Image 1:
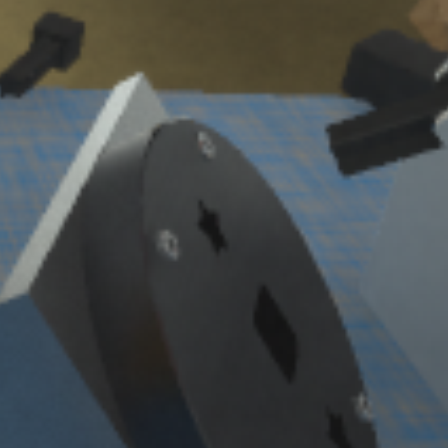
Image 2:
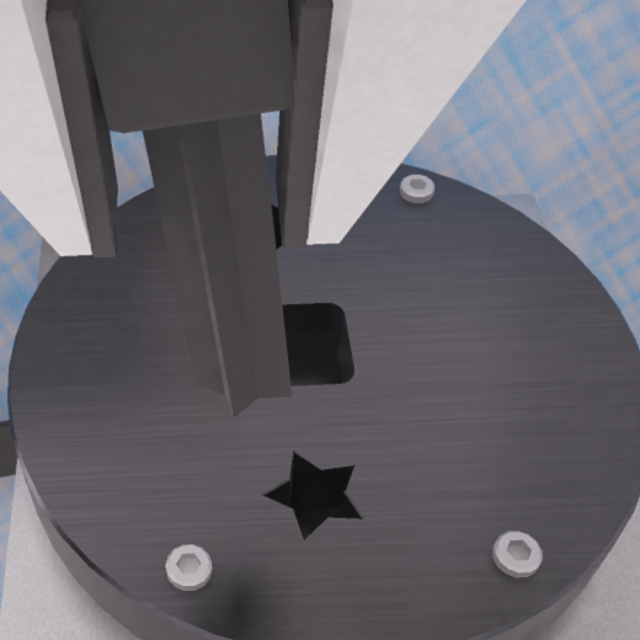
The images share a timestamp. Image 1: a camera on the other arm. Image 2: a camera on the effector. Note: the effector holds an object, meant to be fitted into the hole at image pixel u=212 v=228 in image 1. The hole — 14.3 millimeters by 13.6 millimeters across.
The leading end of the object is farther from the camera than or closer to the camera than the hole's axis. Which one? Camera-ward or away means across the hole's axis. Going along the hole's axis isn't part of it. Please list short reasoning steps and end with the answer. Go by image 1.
Image 1: tip at (335, 153), hole at (212, 228)
Image 2: tip at (247, 379), hole at (315, 492)
Let g be the gap along the axis, d the offset away from image 1's camera, and s the offset downward in image 1
s ≈ -4.9 mm
In image 1 it looks 30.3 mm out along the axis: 0.93 g + 0.37 d = 30.3
In image 2 it looks -9.7 mm across the axis (right is positive): -0.99 d + 0.17 s = -9.7
Solving: g = 29.0 mm, d = 9.0 mm
Final answer: Farther
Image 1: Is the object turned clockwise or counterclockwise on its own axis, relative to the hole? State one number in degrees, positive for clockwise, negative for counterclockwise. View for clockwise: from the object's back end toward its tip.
0
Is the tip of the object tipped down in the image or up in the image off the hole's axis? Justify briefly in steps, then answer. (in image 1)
Tip at (335, 153)
10 mm back along its center line: (381, 139)
If it were straight, that would be at (378, 135)
The difference has a component of 3.8 px down in the image
At about 4.88 px/mm, that's 3.8 / 4.88 = 0.8 mm
Its back end leans asin(0.8 / 10) = 5° that way, so its tip points up in the image
Final answer: Up
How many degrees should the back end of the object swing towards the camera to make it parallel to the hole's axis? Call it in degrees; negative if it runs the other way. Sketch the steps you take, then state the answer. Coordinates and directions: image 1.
If it were straight, the object would be seen about 75° from end-on
It's seen about 83° from end-on
Its back end leans 83 - 75 = 8° farther from the camera, so its tip points closer to the camera
Final answer: 8
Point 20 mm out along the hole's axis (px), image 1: (295, 195)
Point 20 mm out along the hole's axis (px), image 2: (326, 412)
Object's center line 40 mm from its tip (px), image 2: (199, 69)
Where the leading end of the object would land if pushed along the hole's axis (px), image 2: (245, 502)
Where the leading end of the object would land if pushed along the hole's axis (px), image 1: (217, 201)
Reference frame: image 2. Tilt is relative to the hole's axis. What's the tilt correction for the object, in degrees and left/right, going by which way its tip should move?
7° left
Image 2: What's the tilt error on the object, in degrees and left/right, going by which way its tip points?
7° right
